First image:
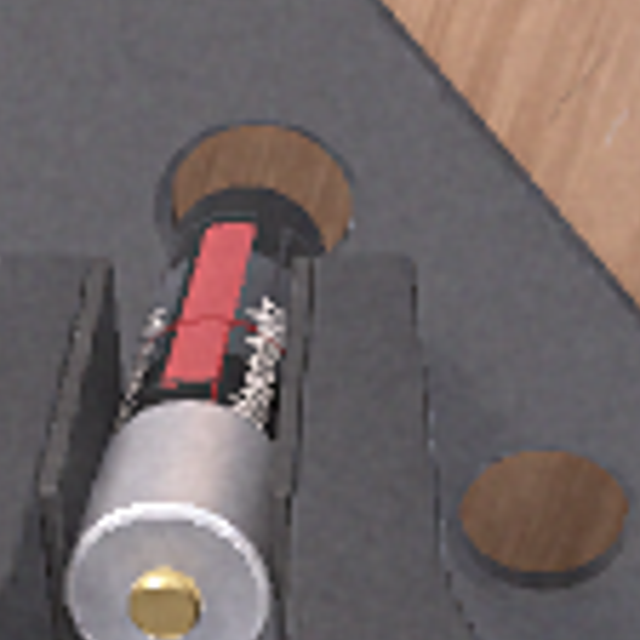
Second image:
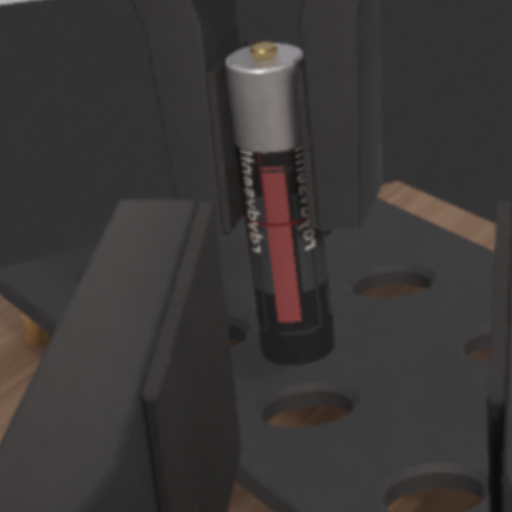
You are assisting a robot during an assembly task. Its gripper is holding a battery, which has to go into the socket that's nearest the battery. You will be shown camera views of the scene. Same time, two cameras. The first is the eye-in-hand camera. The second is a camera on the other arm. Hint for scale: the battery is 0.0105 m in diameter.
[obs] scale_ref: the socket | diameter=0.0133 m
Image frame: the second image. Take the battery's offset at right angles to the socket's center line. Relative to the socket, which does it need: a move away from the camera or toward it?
away
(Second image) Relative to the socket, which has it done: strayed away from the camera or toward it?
toward
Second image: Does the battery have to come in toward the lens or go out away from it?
out
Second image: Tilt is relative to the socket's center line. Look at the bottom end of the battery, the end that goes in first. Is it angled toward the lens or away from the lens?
away
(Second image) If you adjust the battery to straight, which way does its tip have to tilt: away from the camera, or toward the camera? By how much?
Toward the camera, 5 degrees
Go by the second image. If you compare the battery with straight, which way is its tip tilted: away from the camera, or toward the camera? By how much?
Away from the camera, 5 degrees
